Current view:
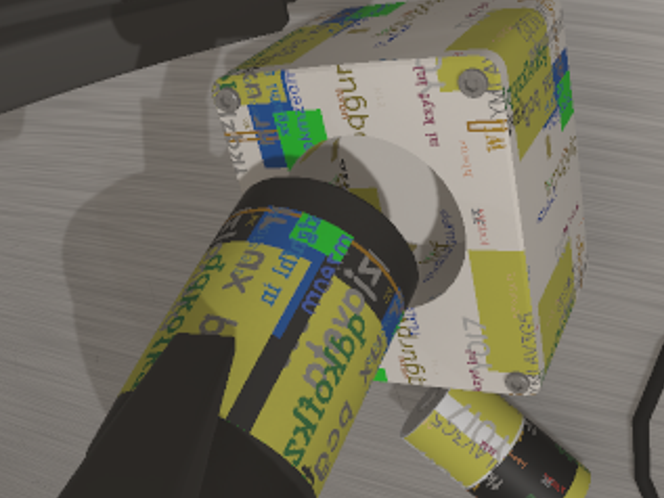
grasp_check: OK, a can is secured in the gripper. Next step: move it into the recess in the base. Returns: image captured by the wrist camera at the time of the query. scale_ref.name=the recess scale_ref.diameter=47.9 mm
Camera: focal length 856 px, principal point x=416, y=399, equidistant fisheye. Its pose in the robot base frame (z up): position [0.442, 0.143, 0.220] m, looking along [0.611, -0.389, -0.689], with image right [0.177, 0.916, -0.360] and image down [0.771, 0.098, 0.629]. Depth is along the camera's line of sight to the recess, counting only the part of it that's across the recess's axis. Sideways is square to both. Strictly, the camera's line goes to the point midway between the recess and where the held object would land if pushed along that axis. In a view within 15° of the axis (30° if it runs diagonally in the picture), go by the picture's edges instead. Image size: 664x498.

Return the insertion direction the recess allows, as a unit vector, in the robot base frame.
[0.00, 0.00, -1.00]
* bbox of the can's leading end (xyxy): [250, 177, 413, 298]
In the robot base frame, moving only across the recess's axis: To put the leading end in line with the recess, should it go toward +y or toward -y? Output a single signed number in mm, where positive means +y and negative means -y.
6
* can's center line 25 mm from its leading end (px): x=283, y=325
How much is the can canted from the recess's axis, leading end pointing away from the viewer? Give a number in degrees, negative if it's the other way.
-15.6
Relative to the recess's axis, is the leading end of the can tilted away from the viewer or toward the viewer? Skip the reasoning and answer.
toward
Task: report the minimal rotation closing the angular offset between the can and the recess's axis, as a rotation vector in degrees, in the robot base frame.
[-5, -18, 0]
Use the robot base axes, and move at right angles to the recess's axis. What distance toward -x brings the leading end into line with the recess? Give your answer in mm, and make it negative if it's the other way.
-2
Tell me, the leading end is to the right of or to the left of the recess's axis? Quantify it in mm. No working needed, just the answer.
5 mm left
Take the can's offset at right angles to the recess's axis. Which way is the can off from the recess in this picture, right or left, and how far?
Left, 5 mm
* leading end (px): x=330, y=241
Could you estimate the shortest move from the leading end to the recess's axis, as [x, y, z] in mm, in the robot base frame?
[1.5, 5.8, 0.0]
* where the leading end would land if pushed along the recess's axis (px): x=348, y=220
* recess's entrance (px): x=371, y=226
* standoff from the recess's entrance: 10 mm
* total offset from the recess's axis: 6 mm
